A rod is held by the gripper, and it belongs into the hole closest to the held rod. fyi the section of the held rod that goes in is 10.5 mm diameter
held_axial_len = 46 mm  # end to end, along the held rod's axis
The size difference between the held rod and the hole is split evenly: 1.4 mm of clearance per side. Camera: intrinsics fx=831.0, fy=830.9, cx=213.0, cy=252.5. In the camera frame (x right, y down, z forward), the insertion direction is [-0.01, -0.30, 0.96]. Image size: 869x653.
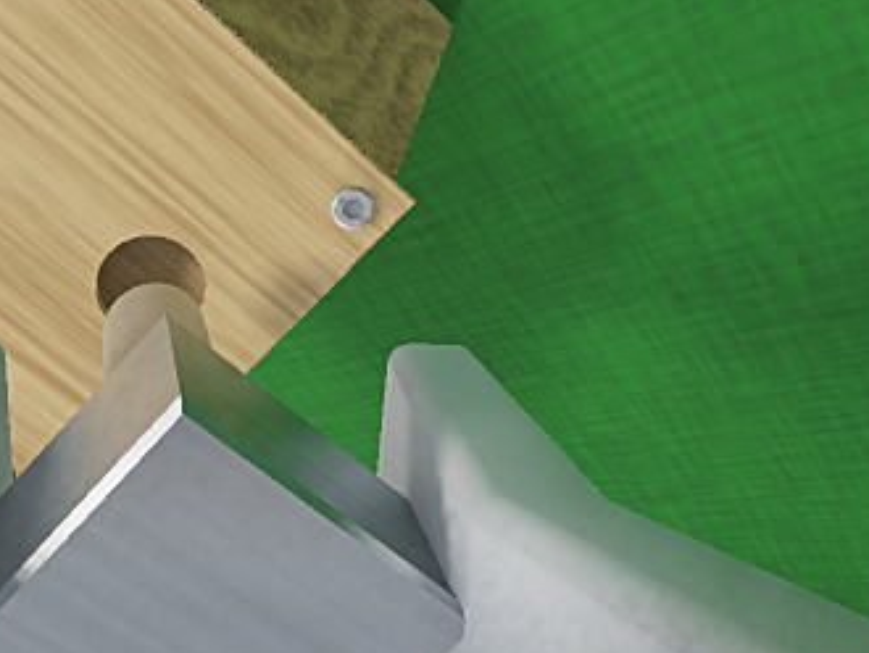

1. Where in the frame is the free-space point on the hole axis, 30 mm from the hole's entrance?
(130, 405)
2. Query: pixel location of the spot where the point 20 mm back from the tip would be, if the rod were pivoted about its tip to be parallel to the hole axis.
(140, 418)
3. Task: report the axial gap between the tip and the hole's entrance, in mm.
13.0
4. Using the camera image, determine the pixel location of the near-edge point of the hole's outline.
(159, 236)
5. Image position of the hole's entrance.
(151, 288)
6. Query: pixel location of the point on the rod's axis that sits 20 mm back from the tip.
(167, 421)
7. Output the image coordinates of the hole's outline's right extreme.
(205, 297)
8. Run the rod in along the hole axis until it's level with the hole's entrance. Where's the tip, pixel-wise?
(160, 285)
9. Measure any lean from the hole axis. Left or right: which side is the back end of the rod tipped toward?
Right
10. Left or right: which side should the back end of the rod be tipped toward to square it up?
Left
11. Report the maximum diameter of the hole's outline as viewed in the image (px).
111
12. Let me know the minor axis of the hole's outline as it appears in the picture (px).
104
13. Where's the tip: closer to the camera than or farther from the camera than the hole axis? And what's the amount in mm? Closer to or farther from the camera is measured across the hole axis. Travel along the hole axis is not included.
0.6 mm closer
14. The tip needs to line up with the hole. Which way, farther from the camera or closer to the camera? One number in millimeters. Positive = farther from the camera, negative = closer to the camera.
0.6
